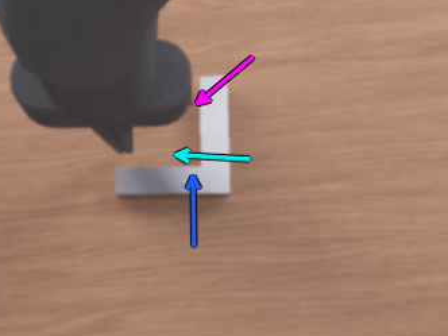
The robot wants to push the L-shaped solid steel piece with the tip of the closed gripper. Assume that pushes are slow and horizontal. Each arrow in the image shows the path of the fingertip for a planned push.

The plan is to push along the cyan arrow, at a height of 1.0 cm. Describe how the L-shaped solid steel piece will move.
It slides along with almost no turn.

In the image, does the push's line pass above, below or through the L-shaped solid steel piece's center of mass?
Through it

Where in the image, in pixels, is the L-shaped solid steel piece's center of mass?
(191, 156)

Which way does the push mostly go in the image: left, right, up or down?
left
